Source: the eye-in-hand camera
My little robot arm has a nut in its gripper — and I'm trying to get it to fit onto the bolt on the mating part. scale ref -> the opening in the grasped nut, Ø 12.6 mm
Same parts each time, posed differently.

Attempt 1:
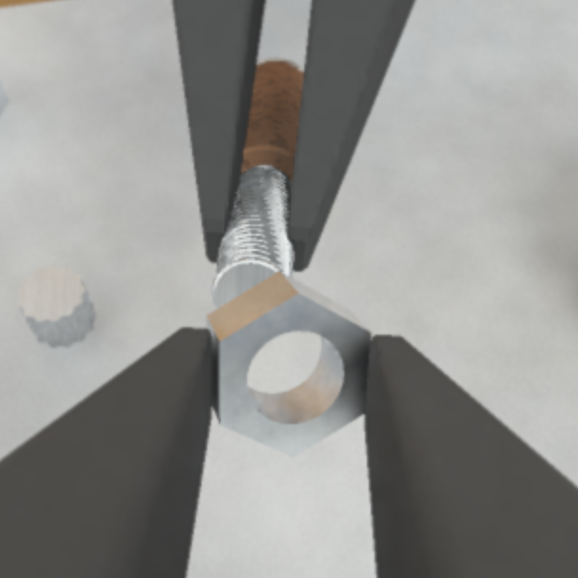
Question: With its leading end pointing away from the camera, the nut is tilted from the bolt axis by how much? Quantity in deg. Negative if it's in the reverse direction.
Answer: 11

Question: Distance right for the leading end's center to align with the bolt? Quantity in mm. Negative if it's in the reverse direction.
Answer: -4.2
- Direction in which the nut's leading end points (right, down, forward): [-0.24, -0.40, 0.88]

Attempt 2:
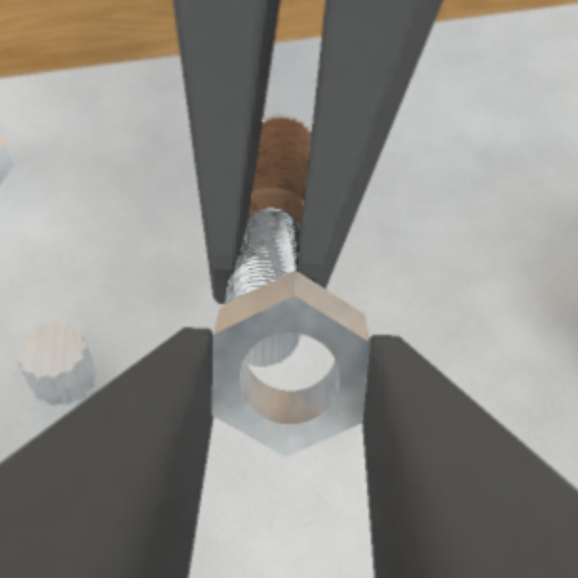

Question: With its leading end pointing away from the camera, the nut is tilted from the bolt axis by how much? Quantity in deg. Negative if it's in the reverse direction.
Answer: 3

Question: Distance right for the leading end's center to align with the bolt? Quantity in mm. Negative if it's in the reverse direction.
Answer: -4.2
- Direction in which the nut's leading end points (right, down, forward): [0.01, -0.44, 0.90]

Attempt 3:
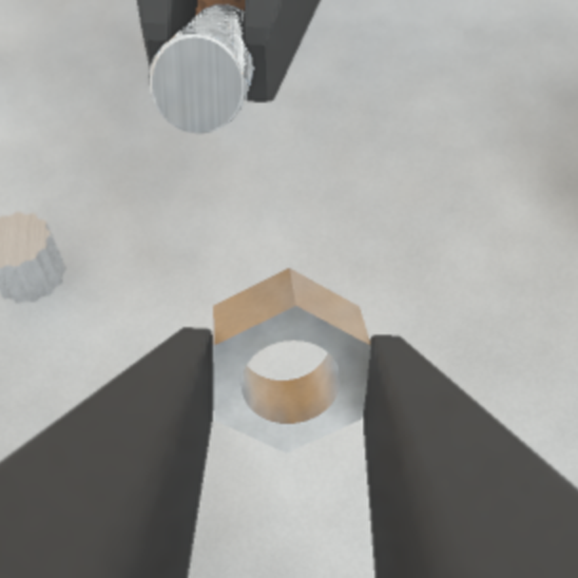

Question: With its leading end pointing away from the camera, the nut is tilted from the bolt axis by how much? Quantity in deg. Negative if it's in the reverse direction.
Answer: -5

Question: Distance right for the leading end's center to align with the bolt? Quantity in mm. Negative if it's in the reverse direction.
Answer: -17.6
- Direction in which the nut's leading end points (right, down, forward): [-0.08, -0.58, 0.81]

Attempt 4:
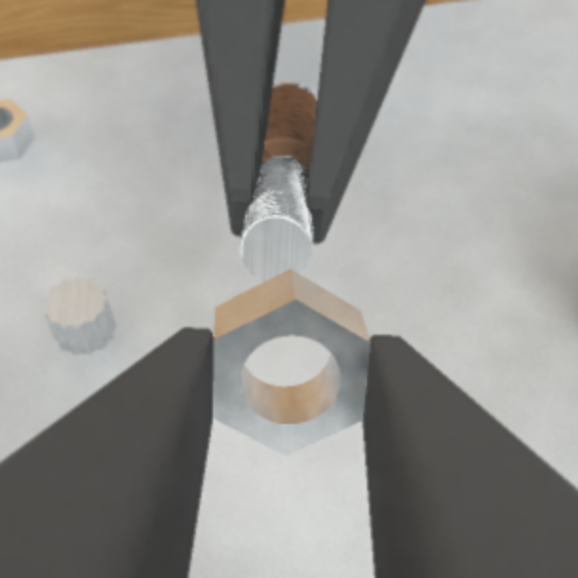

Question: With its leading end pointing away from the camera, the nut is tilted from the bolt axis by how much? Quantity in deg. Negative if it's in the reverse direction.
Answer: -1

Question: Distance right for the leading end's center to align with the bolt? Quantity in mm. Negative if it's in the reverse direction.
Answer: -2.5
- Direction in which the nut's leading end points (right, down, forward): [-0.05, -0.50, 0.86]

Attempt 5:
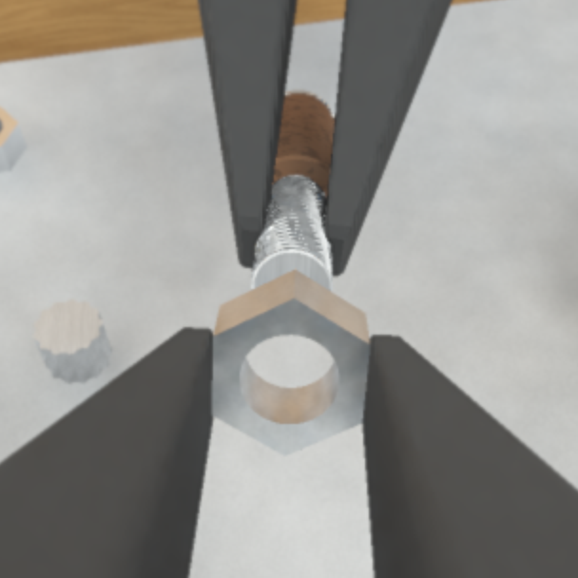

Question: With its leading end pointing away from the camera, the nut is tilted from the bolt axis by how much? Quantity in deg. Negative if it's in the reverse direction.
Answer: 0
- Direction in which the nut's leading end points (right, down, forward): [0.02, -0.48, 0.88]

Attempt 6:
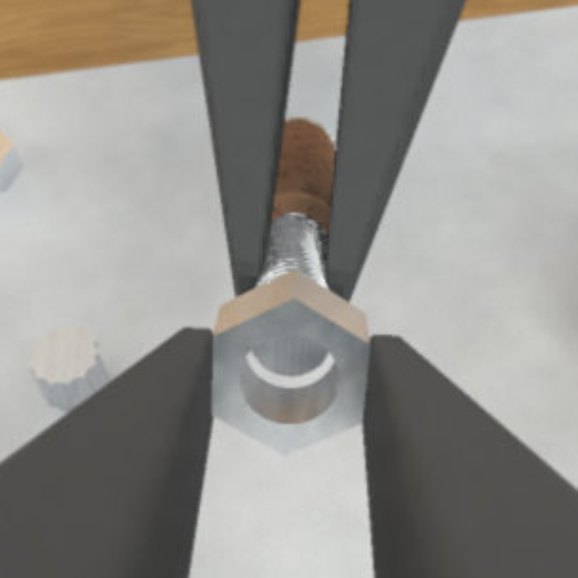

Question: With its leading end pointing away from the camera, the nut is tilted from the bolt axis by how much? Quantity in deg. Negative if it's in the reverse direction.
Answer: 0

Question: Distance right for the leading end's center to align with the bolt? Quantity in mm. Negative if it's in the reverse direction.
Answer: 0.0
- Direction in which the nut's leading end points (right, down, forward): [0.02, -0.48, 0.88]

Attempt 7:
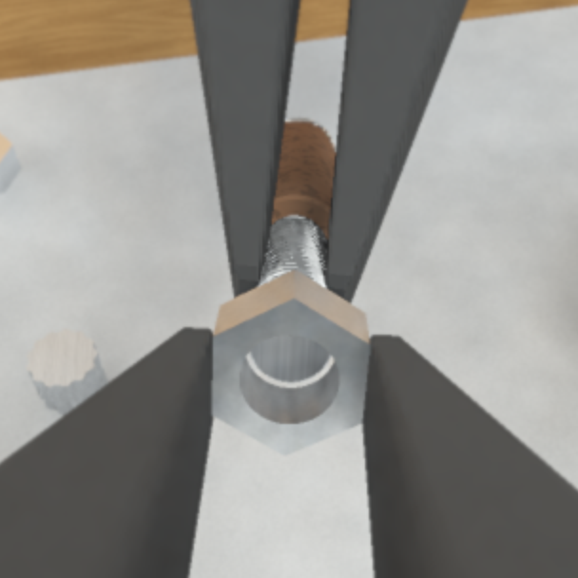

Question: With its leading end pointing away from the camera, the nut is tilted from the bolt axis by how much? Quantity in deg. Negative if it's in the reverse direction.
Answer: 0

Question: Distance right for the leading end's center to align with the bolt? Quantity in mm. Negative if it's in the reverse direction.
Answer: 0.0
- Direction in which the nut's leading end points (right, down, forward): [0.02, -0.48, 0.88]
